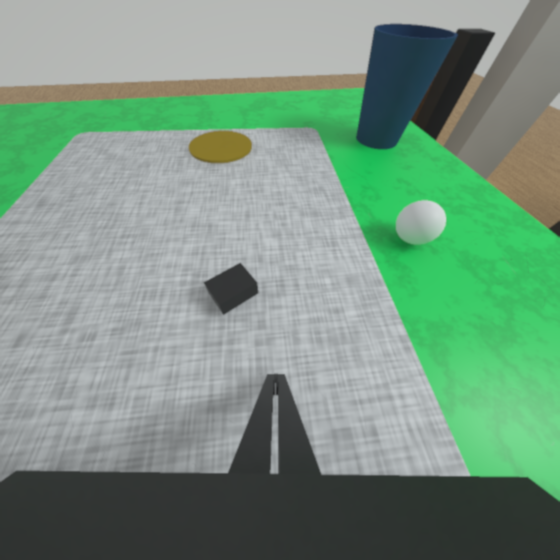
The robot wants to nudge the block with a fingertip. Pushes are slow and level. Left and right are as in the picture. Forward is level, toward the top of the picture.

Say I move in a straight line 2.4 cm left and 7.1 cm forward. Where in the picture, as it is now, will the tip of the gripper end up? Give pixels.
(246, 283)

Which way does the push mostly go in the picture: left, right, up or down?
up

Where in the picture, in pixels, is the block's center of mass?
(232, 288)

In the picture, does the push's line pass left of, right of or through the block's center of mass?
Right of it

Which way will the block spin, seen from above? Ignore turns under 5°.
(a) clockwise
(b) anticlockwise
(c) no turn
b
